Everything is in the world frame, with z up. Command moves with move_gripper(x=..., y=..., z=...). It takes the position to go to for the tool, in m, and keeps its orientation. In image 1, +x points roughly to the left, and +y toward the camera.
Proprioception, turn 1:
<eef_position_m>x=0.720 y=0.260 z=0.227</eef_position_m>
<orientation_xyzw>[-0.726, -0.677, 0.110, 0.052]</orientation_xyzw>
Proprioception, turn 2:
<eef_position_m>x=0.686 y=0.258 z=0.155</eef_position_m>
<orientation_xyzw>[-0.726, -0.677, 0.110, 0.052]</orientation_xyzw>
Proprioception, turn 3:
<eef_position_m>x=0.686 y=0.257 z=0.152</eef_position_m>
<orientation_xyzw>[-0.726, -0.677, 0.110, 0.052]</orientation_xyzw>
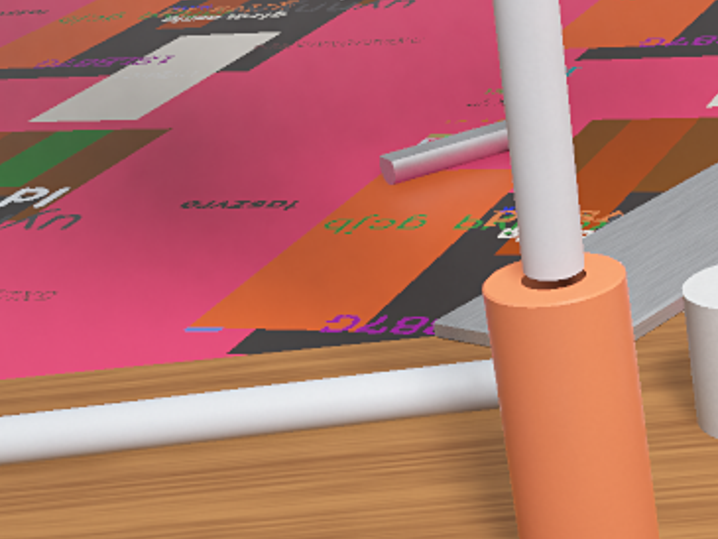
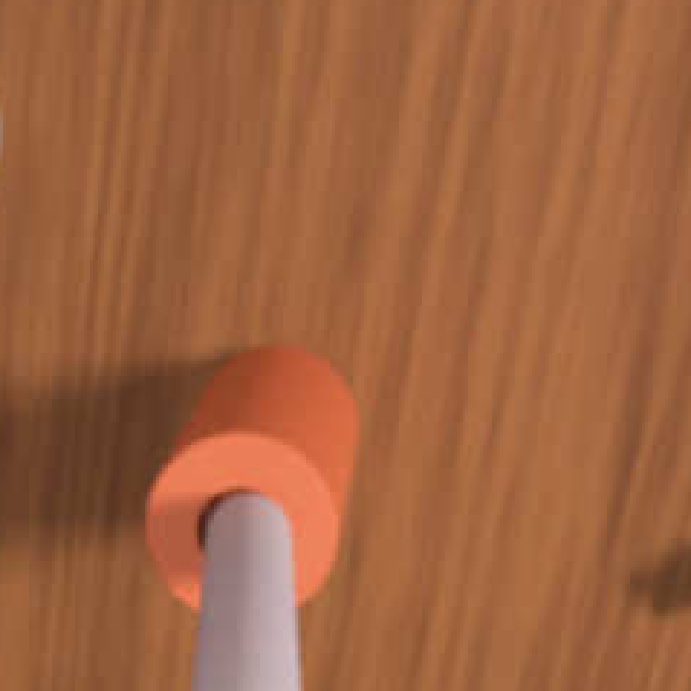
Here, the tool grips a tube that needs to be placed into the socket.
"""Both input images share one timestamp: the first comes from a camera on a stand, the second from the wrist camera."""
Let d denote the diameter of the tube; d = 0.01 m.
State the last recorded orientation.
[-0.726, -0.677, 0.110, 0.052]
